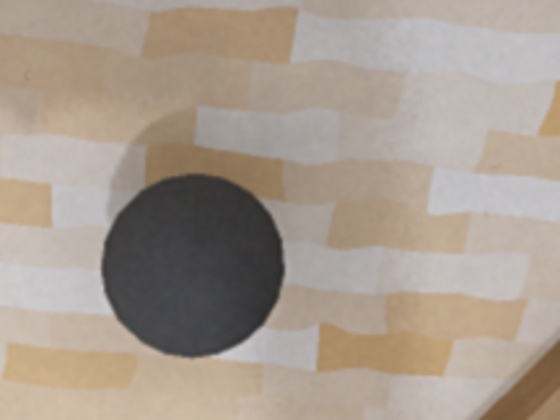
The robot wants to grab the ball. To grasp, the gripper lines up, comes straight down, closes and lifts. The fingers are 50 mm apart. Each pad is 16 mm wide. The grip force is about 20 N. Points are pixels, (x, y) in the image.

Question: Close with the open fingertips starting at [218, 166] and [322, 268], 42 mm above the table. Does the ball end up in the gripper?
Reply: No.
